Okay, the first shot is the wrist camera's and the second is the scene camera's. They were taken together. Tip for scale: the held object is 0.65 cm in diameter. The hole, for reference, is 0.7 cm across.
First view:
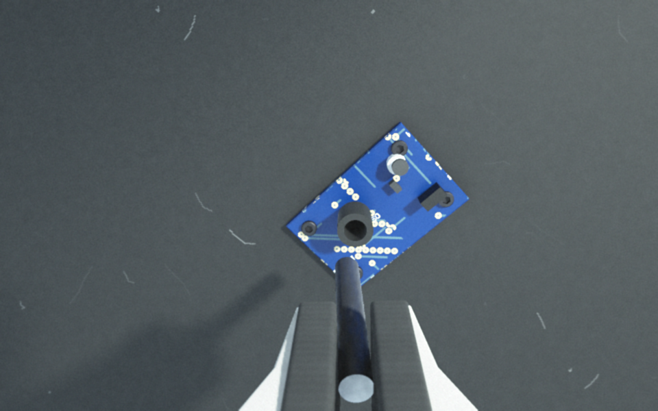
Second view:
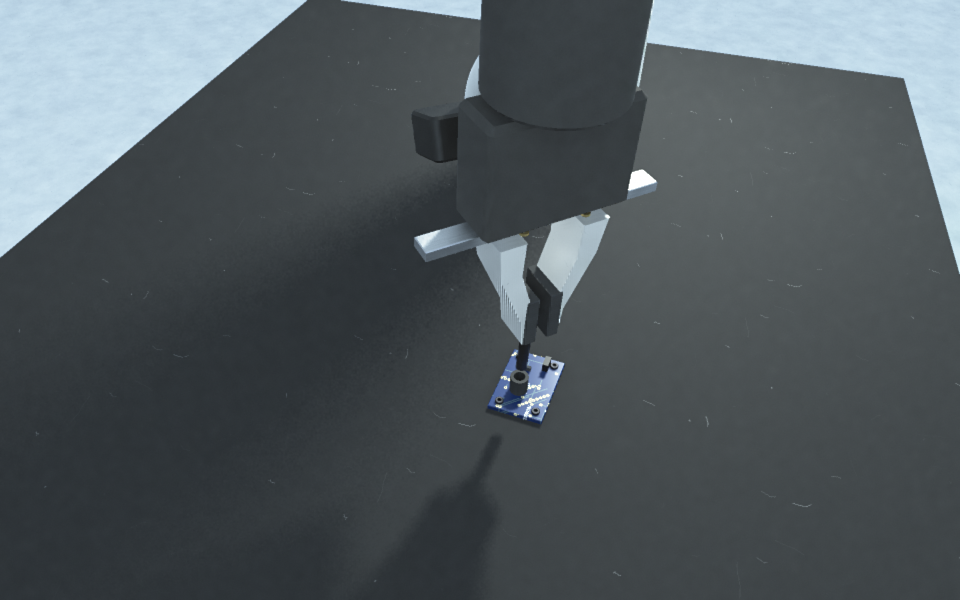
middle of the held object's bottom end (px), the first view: (346, 267)
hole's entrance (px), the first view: (355, 230)
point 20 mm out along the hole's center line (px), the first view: (356, 260)
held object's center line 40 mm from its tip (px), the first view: (355, 370)
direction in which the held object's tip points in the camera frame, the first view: [-0.01, -0.36, 0.93]
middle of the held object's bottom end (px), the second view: (521, 366)
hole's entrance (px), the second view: (519, 376)
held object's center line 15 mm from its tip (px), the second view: (524, 348)
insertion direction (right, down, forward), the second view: [-0.03, 0.74, 0.67]
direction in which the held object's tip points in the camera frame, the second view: [-0.08, 0.73, 0.68]
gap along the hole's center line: 14.4 mm
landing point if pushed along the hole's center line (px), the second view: (519, 383)
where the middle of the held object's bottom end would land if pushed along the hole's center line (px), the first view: (346, 245)

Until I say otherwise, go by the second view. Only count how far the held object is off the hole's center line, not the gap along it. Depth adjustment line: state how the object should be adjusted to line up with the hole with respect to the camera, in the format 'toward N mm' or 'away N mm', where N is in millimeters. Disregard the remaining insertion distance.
away 5.5 mm

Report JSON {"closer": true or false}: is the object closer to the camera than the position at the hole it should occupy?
{"closer": true}

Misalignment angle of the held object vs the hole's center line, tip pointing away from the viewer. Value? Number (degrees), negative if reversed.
0

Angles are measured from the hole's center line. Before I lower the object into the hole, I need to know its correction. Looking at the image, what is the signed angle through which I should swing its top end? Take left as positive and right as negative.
3°
